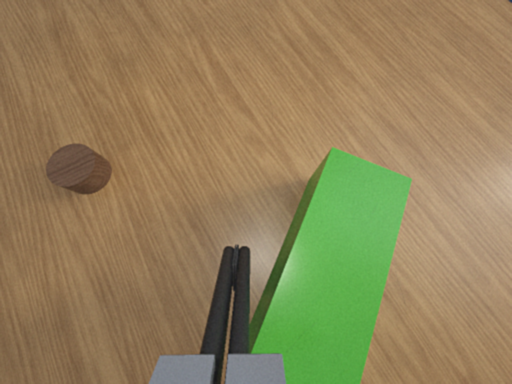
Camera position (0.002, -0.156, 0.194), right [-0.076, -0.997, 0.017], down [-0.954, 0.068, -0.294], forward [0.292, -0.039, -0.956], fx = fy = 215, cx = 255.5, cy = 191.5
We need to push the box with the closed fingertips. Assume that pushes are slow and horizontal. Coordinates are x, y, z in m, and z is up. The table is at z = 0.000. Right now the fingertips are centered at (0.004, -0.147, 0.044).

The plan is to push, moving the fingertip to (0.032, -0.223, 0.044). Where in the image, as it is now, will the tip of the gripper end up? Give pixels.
(341, 207)

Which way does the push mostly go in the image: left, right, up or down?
right

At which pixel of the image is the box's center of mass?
(321, 263)

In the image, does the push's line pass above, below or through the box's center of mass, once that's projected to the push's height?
Above it

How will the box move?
It slides, and turns clockwise by about 10° (seen from above).

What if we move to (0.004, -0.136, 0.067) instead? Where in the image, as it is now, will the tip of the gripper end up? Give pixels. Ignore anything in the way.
(215, 257)

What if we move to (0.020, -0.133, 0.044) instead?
(216, 233)

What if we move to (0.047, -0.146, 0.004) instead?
(237, 206)

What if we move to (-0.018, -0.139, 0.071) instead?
(221, 300)
